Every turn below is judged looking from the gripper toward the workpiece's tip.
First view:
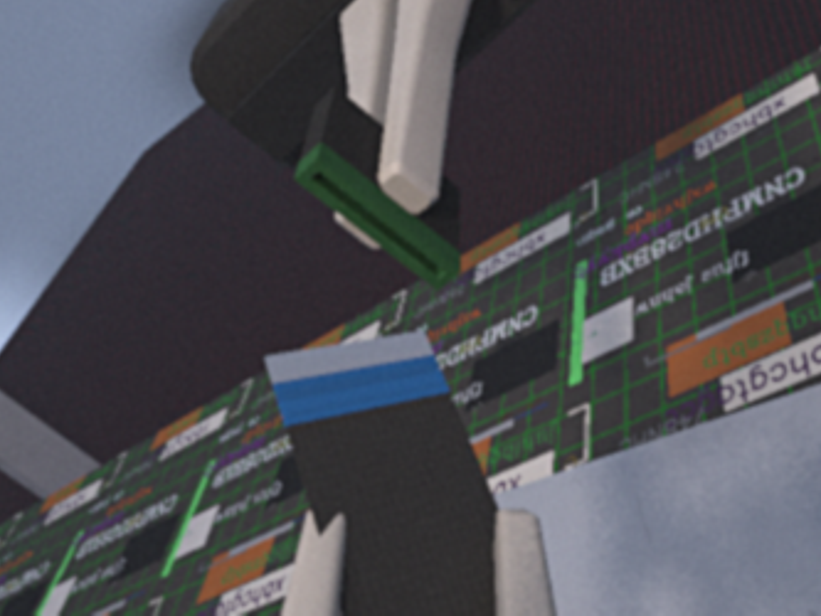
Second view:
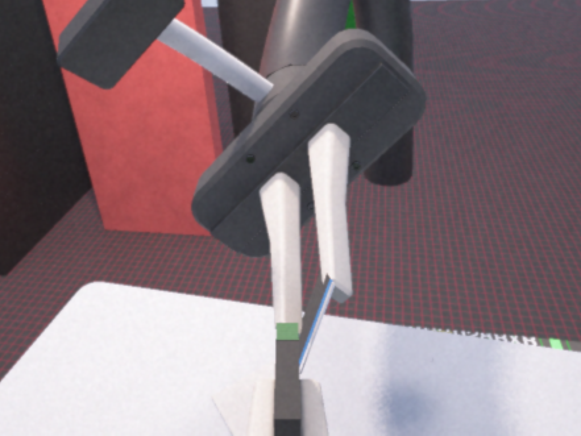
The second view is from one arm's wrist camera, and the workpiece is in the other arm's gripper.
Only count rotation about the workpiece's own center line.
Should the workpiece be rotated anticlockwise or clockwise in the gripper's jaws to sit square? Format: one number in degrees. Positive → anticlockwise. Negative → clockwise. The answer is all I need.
25
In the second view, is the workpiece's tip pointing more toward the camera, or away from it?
toward
